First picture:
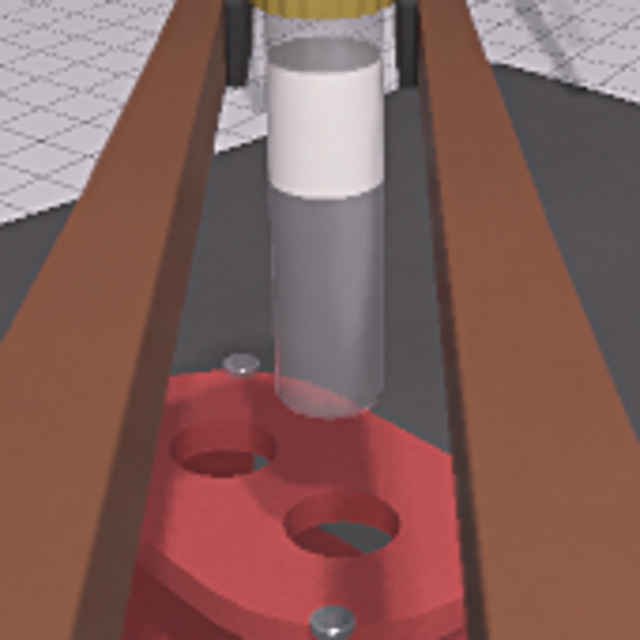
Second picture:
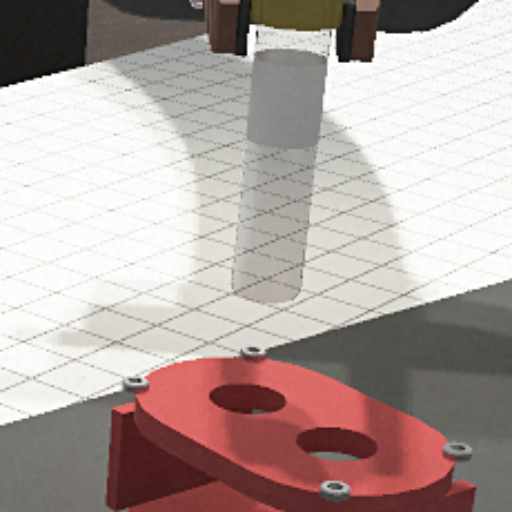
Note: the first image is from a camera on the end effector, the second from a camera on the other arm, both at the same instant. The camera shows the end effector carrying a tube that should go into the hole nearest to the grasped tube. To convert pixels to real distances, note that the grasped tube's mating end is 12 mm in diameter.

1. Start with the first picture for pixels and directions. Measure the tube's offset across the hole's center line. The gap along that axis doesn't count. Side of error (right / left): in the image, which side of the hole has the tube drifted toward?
Left

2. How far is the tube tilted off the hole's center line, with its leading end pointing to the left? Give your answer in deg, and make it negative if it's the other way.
0

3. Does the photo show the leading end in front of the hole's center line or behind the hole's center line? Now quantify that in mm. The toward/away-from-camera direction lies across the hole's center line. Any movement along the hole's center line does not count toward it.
in front, 1.6 mm
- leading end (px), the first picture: (330, 393)
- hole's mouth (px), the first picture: (341, 523)
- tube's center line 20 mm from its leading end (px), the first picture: (327, 234)
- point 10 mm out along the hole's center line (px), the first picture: (341, 454)
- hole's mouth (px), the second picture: (247, 398)
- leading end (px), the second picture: (265, 292)
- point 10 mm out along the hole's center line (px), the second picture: (253, 345)
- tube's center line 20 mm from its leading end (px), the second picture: (277, 179)
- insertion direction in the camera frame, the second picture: [-0.03, 0.89, 0.46]
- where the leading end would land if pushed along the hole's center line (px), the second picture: (254, 395)
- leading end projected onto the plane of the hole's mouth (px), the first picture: (331, 531)
